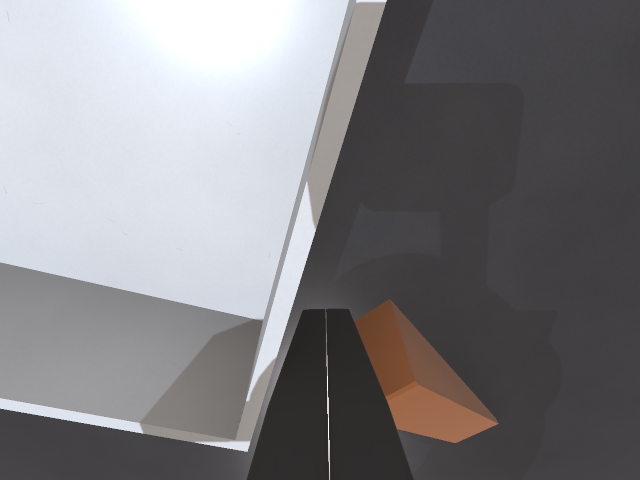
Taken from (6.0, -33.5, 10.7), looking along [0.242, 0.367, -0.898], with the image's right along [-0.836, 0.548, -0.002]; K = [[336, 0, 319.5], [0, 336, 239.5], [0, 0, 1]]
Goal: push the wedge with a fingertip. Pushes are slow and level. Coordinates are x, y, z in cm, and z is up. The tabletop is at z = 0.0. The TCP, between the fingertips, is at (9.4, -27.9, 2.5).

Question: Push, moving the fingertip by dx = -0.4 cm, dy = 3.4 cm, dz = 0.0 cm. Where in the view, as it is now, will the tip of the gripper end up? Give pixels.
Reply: (390, 377)

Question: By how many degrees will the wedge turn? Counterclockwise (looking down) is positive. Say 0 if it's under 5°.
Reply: 0
